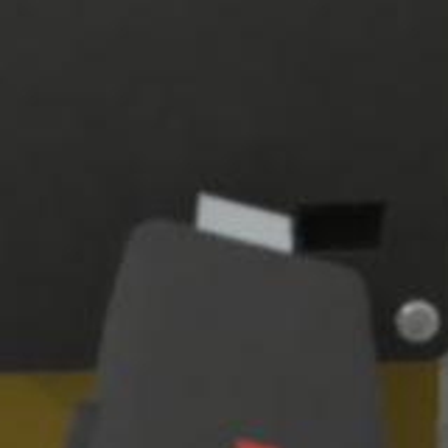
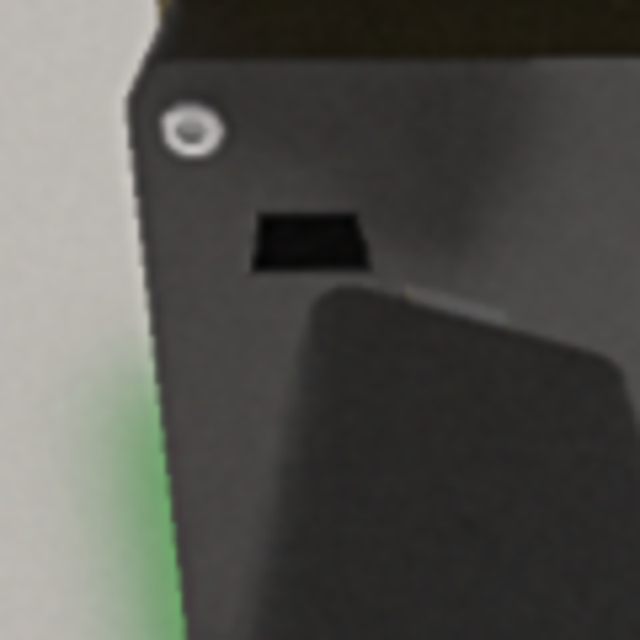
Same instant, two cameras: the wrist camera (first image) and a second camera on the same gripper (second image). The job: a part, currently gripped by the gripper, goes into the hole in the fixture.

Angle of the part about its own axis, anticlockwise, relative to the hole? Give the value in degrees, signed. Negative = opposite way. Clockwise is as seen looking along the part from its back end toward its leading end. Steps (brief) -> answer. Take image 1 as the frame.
Across its leading end, its midline runs from [196, 215] to [279, 237]
Matched to the hole, that would run from [195, 226] to [281, 225]
So it's rolled about 18° clockwise
Final answer: -18

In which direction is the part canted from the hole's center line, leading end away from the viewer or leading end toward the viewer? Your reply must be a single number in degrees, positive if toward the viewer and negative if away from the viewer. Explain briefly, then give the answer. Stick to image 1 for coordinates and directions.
Leading end at [238, 226]
30 mm back along its center line: [233, 391]
If it were straight, that would be at [243, 332]
The difference has a component of 59.7 px away from the viewer
At about 10.48 px/mm, that's 59.7 / 10.48 = 5.7 mm
Its back end leans asin(5.7 / 30) = 11° that way, so its leading end points toward the viewer
Final answer: 11

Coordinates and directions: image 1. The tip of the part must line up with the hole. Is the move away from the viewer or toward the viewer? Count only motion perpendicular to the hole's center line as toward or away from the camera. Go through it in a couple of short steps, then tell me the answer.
Image 1: leading end at [238, 226], hole at [341, 228]
Image 2: leading end at [448, 325], hole at [308, 243]
Let g be the gap along the axis, d the offset away from image 1's camera, and s the offset to the right in image 1
s ≈ -11.3 mm
In image 1 it looks -3.3 mm out along the axis: 0.32 g + 0.94 d + 0.11 s = -3.3
In image 2 it looks 4.6 mm out along the axis: 0.52 g - 0.8 d + 0.3 s = 4.6
Solving: g = 7.9 mm, d = -4.9 mm
Final answer: away

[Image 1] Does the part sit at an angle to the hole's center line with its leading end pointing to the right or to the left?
right
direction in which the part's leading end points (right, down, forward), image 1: [0.03, -0.49, 0.87]
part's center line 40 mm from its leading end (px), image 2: [457, 593]
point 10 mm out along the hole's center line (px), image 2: [297, 308]
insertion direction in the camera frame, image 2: [0.00, -0.44, 0.90]
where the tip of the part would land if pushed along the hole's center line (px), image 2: [449, 274]
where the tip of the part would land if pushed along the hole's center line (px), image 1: [237, 205]

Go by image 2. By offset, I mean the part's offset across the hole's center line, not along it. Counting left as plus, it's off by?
-12.2 mm

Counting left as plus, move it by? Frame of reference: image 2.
12.2 mm
